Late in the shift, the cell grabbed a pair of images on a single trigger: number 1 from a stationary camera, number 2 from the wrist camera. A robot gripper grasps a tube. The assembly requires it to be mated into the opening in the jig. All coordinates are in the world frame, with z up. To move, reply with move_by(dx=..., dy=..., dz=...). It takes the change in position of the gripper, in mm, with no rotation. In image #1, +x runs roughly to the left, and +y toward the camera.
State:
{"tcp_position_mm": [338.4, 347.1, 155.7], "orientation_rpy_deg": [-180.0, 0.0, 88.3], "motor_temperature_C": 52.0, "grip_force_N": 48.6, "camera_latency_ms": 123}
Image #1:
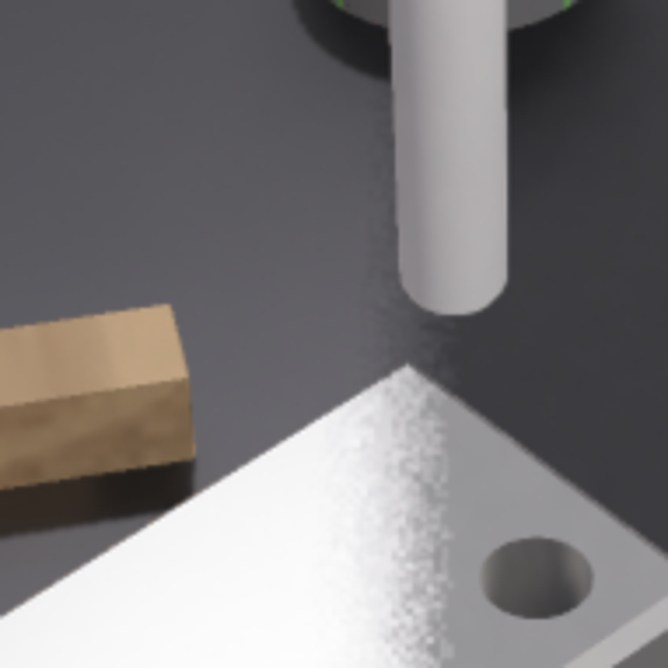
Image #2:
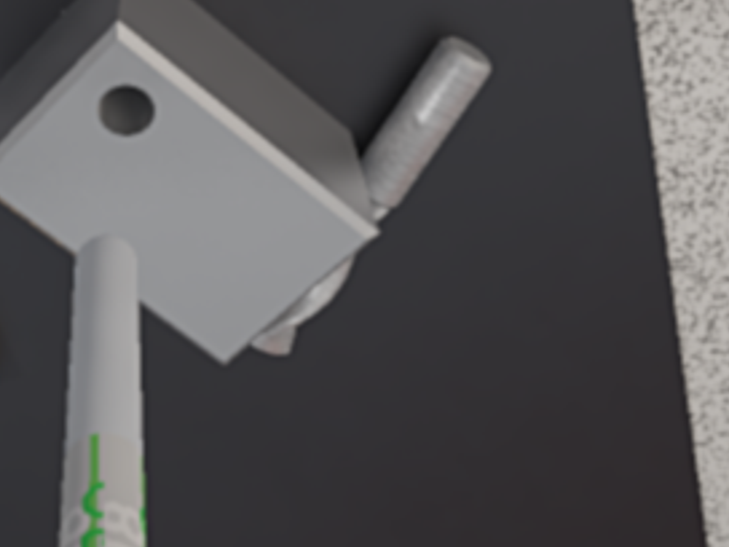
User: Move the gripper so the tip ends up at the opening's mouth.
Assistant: move_by(dx=-7.7, dy=2.5, dz=-36.1)

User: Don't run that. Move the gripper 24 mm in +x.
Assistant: move_by(dx=24.0, dy=0.0, dz=0.0)

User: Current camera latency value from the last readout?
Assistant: 123 ms
